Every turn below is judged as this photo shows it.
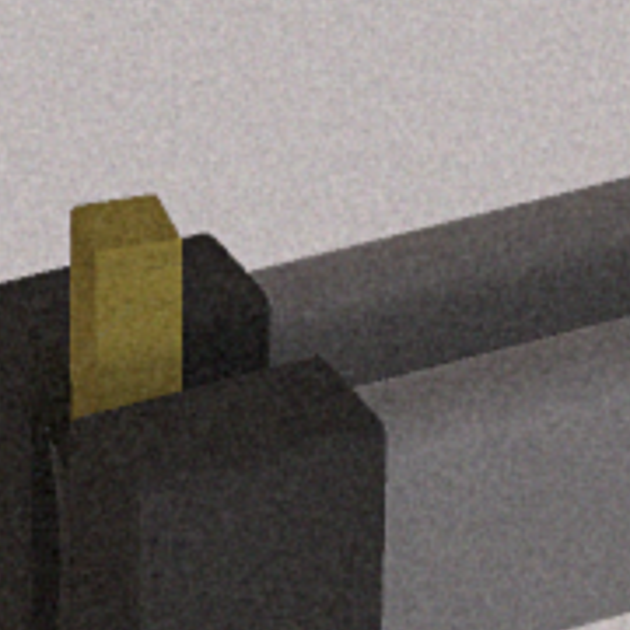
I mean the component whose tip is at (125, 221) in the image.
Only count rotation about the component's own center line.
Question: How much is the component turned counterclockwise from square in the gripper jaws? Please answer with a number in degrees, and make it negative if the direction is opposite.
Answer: -9
